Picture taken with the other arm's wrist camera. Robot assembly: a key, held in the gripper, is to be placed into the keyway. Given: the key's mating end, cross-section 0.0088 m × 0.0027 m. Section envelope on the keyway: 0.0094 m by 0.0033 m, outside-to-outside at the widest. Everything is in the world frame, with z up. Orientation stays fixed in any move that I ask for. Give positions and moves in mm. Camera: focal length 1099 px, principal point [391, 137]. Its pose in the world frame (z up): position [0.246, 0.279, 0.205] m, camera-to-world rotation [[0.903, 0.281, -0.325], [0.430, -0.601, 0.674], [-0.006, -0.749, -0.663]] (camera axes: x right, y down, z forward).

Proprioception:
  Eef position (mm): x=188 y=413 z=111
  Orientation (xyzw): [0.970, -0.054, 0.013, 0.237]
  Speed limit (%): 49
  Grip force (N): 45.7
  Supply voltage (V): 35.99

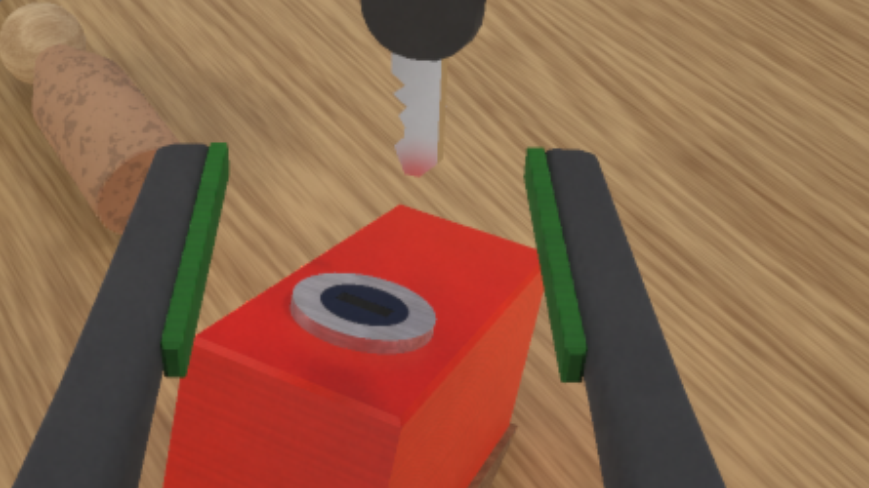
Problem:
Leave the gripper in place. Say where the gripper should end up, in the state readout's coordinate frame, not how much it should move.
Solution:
x=188 y=413 z=111
